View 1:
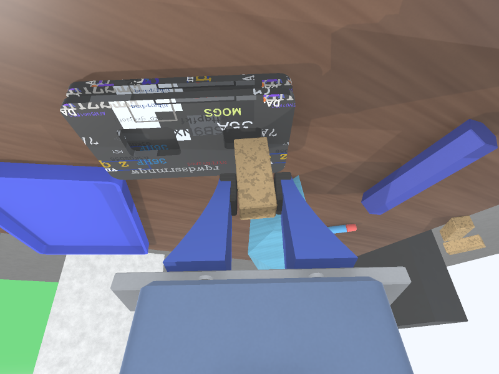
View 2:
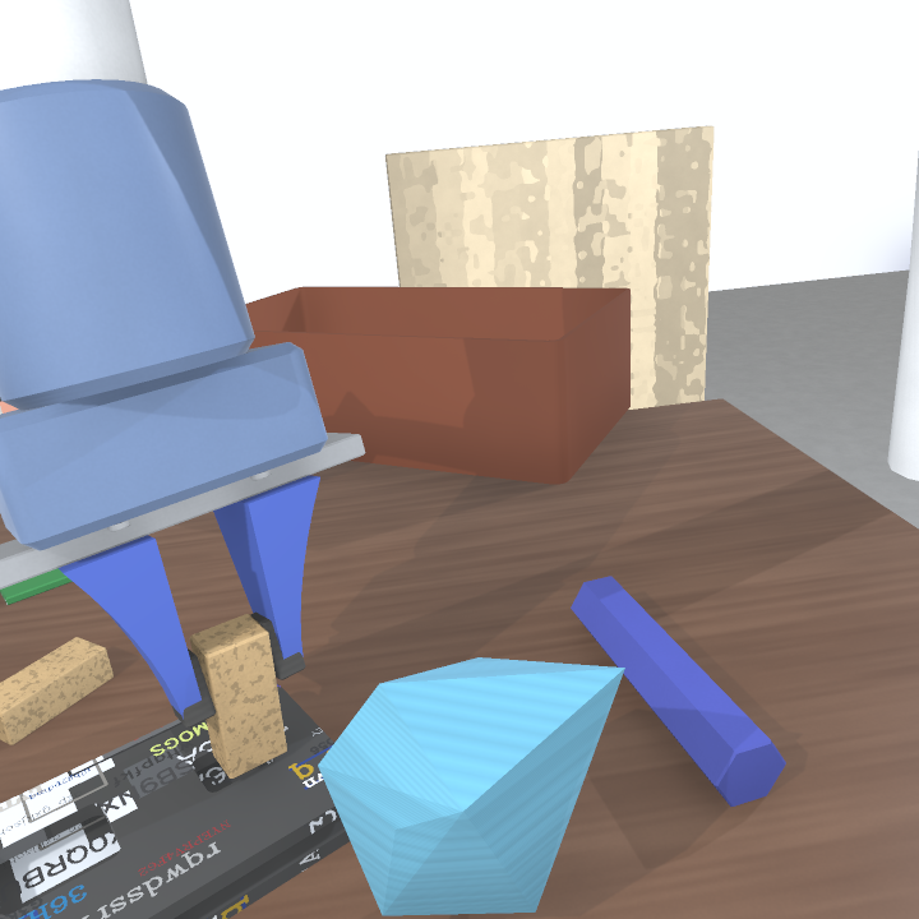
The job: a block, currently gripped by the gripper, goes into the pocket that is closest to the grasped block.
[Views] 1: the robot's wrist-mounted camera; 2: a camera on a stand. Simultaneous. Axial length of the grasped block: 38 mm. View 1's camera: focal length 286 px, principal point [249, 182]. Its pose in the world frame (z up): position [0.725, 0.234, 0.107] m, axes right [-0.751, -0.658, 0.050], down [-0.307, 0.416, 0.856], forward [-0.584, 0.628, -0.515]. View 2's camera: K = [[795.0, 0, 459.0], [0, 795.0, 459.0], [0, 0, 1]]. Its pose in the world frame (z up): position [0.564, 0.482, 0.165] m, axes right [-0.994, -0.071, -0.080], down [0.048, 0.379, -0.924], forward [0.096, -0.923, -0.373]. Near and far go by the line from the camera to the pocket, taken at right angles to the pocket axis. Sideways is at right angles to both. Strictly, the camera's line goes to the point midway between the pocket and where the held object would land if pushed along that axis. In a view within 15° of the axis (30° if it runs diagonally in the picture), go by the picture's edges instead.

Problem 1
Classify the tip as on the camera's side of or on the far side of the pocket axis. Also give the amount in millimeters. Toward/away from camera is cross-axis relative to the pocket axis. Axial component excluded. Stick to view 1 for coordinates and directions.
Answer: Far side, 3.2 mm
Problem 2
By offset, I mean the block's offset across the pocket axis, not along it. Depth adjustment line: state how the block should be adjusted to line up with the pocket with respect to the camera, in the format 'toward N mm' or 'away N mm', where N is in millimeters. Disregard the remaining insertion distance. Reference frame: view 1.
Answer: toward 3.2 mm
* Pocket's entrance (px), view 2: [233, 760]
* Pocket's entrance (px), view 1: [242, 138]
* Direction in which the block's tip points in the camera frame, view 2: [0.05, 0.93, 0.35]
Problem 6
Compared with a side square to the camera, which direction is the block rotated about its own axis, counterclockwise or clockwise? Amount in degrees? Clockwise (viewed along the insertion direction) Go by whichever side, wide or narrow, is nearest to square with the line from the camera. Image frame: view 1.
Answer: Clockwise, 4 degrees
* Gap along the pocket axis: 1.9 mm
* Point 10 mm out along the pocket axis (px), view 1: [243, 154]
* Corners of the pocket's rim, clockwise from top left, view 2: [189, 762], [254, 729], [279, 758], [210, 795]
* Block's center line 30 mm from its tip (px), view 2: [233, 660]
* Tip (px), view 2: [250, 754]
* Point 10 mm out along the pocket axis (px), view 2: [226, 731]
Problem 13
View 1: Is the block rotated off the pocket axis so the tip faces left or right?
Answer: Left
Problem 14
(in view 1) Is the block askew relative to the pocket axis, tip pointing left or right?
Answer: Left
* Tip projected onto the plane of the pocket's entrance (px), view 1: [250, 142]
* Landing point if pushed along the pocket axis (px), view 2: [251, 759]
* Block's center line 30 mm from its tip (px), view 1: [256, 196]
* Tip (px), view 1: [250, 145]
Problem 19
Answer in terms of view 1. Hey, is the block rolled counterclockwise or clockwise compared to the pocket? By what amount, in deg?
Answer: 0 degrees
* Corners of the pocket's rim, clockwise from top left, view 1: [221, 129], [262, 127], [261, 147], [224, 149]
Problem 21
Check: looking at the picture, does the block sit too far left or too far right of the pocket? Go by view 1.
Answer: Too far right
